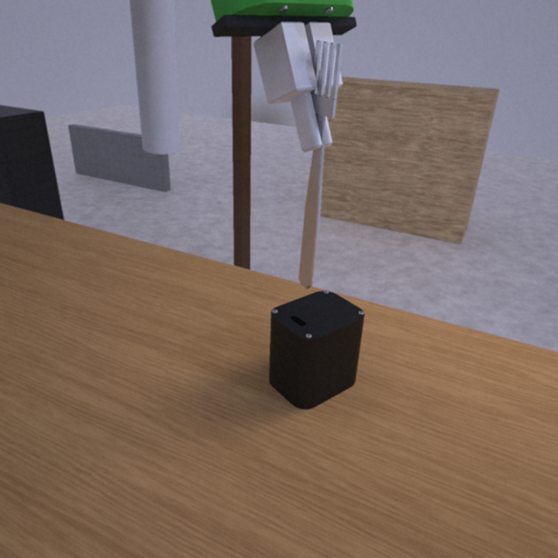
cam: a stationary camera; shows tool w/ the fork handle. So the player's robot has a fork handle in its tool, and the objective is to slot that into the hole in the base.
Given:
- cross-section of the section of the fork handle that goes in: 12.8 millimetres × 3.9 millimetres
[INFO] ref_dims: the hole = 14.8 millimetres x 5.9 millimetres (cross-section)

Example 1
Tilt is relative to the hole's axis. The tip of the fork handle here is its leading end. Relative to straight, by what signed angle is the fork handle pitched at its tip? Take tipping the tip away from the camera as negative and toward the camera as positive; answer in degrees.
-4°
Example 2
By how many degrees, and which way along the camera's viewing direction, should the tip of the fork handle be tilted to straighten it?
4° toward the camera
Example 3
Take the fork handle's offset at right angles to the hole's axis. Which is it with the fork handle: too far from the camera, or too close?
Too far from the camera, 3 mm.
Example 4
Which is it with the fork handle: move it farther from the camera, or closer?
Move it closer to the camera, 3 mm.
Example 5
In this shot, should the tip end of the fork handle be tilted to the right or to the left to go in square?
It should be tilted to the right.
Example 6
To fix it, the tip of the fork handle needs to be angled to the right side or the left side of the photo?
It needs to be angled to the right side.
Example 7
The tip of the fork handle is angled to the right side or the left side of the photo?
It is angled to the left side.
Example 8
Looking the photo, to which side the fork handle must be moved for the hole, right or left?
Left
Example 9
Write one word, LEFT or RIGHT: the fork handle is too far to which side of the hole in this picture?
RIGHT
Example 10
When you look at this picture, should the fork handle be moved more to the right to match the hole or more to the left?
left
